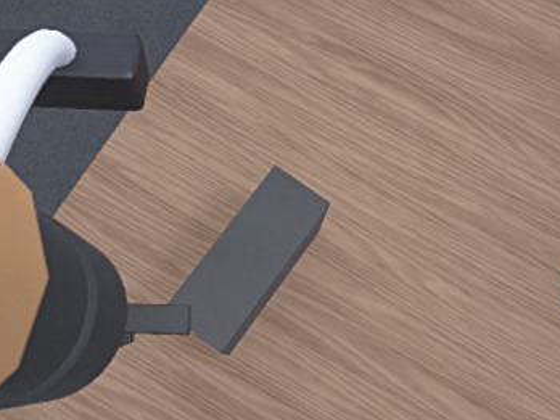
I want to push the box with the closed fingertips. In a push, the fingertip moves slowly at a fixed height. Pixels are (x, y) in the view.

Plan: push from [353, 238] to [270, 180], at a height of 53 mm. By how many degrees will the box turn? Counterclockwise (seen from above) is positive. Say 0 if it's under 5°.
37
